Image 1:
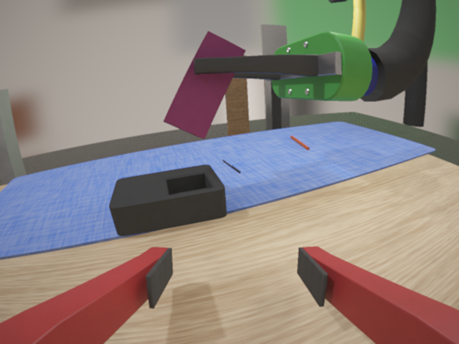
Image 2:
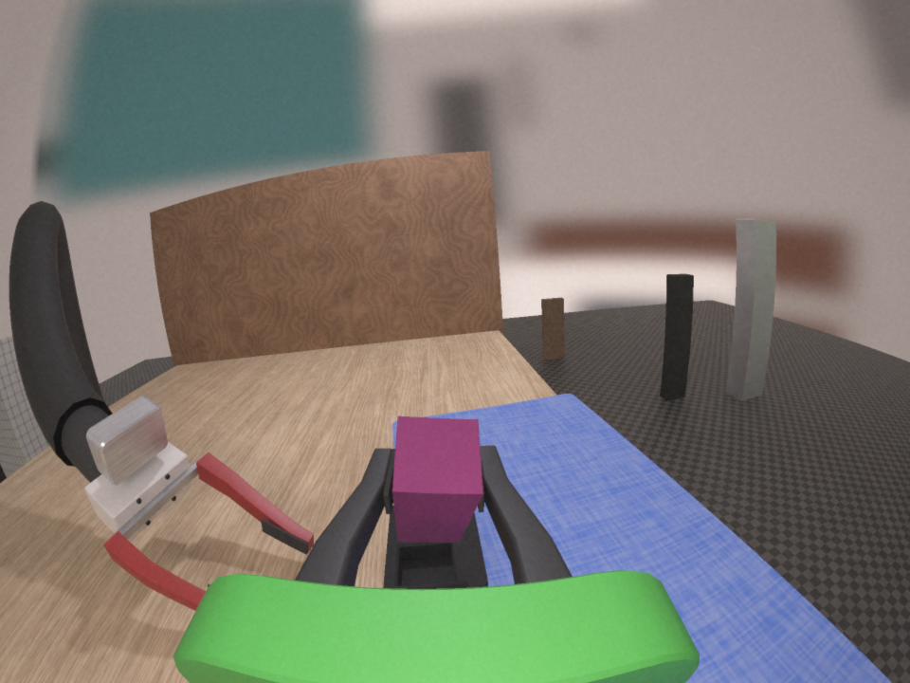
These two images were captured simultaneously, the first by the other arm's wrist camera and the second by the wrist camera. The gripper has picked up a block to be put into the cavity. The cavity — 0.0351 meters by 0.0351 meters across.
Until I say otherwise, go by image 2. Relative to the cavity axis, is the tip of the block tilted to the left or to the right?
left
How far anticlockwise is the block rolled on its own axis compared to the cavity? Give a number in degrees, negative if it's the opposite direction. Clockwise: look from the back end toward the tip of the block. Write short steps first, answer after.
Across its tip, its midline runs from (399, 513) to (458, 515)
Matched to the cavity, that would run from (399, 514) to (458, 513)
So it's rolled about 3° clockwise
Answer: -3
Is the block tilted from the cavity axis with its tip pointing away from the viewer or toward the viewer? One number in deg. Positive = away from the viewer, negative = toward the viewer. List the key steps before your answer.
If it were straight, the block would be seen about 50° from end-on
It's seen about 18° from end-on
Its back end leans 50 - 18 = 32° toward the viewer, so its tip points away from the viewer
Answer: 32
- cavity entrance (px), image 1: (187, 182)
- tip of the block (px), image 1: (182, 129)
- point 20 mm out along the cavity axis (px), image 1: (184, 159)
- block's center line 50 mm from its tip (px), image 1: (207, 74)
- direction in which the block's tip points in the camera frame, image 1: [-0.41, 0.91, 0.05]
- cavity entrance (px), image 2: (425, 562)
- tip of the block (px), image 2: (428, 514)
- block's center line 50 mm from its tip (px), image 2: (433, 481)
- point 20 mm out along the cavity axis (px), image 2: (420, 541)
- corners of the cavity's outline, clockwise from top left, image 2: (398, 545), (450, 541), (454, 579), (397, 584)
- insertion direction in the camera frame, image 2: [0.09, 0.96, 0.26]
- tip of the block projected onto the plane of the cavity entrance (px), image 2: (437, 562)
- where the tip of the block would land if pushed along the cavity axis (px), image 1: (188, 178)
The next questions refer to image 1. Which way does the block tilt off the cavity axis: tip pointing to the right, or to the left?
left
